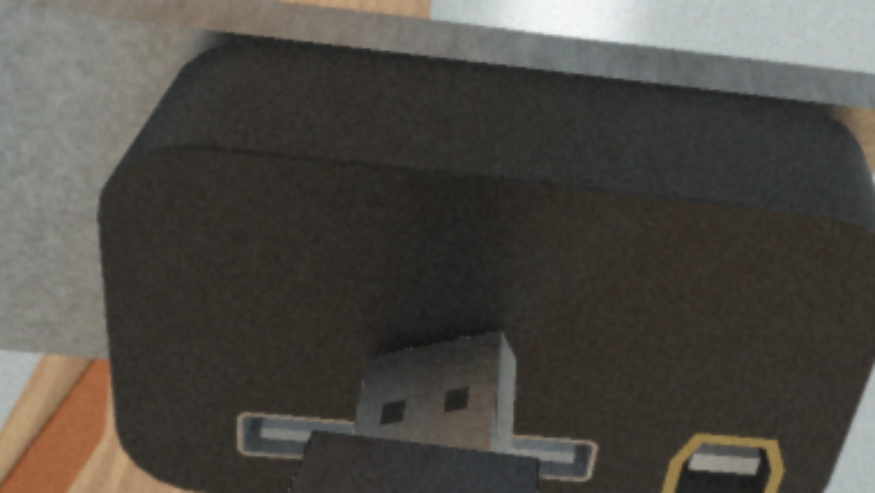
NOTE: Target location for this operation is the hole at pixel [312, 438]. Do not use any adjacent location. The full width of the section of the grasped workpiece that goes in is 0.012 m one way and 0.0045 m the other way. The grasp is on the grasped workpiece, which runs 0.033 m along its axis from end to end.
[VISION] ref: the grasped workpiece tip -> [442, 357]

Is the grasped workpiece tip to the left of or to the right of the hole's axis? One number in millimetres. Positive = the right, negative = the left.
9.4
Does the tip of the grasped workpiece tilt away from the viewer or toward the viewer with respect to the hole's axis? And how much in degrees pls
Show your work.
Tip at [442, 357]
10 mm back along its center line: [427, 477]
If it were straight, that would be at [422, 471]
The difference has a component of 5.6 px away from the viewer
At about 8.62 px/mm, that's 5.6 / 8.62 = 0.6 mm
Its rear end leans asin(0.6 / 10) = 3° that way, so its tip points toward the viewer
Answer: toward, 3 degrees
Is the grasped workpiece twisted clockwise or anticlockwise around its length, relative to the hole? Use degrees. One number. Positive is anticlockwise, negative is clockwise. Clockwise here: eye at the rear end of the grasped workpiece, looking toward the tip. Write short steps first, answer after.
Across its tip, its midline runs from [375, 371] to [509, 343]
Matched to the hole, that would run from [370, 353] to [512, 361]
So it's rolled about 23° anticlockwise
Answer: 23
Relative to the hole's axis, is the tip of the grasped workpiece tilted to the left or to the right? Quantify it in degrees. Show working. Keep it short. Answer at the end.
Tip at [442, 357]
10 mm back along its center line: [427, 477]
If it were straight, that would be at [422, 471]
The difference has a component of 6.0 px to the right
At about 13.13 px/mm, that's 6.0 / 13.13 = 0.5 mm
Its rear end leans asin(0.5 / 10) = 3° that way, so its tip points to the left
Answer: left, 3 degrees
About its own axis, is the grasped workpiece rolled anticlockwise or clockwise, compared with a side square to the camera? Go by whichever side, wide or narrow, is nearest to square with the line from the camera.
anticlockwise
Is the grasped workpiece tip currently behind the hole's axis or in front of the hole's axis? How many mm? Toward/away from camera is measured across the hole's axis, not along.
in front, 13.3 mm
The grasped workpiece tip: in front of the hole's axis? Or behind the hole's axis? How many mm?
in front, 13.3 mm
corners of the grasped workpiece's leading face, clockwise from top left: [365, 355], [501, 327], [517, 359], [384, 386]
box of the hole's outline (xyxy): [242, 415, 383, 461]
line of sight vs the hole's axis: 56 degrees
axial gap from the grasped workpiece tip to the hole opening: 0.3 mm
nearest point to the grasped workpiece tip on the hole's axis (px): [311, 442]
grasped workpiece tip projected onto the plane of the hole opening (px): [442, 354]
